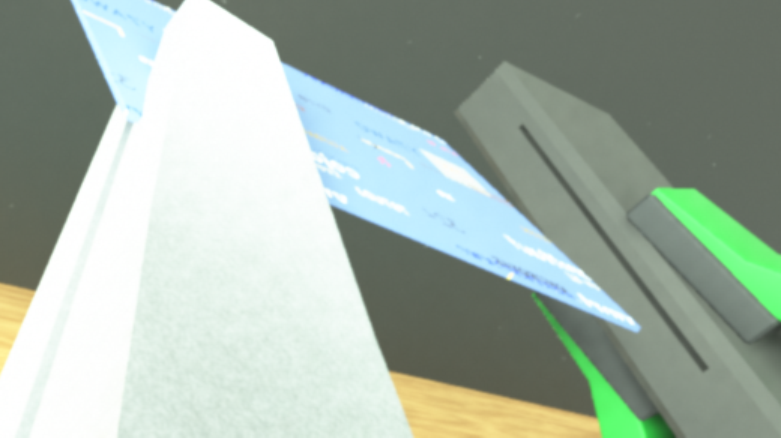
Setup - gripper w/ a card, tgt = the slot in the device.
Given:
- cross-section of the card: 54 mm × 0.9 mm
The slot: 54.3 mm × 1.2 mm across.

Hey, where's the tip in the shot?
(525, 221)
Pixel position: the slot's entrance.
(600, 231)
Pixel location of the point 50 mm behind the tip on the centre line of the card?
(293, 115)
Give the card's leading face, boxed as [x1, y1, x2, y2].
[444, 143, 634, 326]
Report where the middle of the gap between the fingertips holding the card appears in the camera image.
(199, 55)
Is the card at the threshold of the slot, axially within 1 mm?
no
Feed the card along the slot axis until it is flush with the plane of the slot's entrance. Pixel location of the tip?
(586, 245)
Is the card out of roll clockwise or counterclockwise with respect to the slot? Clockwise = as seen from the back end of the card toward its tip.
counterclockwise
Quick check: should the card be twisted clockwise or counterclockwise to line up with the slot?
clockwise
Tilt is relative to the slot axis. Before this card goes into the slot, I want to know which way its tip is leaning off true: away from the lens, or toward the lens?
Toward the lens
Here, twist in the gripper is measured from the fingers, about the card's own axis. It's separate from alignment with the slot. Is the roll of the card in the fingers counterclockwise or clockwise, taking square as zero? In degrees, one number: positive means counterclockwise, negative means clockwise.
+11
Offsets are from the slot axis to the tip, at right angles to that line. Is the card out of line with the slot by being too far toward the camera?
No
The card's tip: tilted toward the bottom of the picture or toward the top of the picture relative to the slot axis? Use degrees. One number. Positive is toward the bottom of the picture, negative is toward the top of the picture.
+2
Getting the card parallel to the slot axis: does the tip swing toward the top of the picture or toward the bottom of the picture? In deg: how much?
up, 2°
